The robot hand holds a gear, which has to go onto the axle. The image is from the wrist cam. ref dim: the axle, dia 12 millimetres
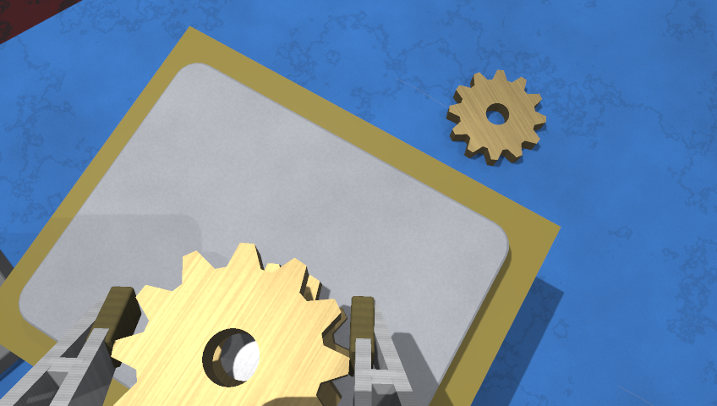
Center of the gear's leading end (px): (239, 360)
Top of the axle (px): (245, 355)
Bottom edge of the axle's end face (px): (243, 380)
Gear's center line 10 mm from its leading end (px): (231, 357)
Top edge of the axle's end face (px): (246, 330)
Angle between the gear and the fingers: 59°

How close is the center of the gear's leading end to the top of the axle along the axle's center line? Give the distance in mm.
Unclear from nearly end-on: about 0 to 15 mm. A side view would help.
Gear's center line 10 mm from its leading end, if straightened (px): (229, 362)
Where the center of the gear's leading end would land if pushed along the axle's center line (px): (243, 359)

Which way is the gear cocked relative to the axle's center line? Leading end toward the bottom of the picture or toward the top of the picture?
Down

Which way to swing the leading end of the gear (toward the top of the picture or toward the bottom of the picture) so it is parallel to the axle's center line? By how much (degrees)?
Up, 6°

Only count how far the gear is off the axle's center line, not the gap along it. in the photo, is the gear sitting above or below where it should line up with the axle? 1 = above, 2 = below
2

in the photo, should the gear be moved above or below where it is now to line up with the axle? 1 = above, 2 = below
1

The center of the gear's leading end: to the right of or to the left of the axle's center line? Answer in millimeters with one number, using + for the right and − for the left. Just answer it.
-0.4
